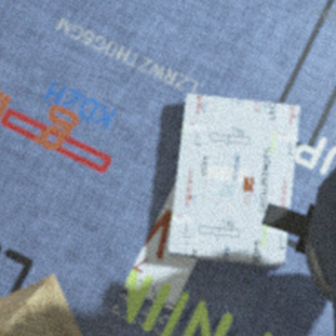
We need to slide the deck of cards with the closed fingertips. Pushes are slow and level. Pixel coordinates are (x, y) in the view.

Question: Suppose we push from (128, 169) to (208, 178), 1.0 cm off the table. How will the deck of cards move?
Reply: It slides along with almost no turn.

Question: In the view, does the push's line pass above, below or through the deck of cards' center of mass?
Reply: Through it

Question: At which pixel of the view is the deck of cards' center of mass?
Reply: (234, 180)

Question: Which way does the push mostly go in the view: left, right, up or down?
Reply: right
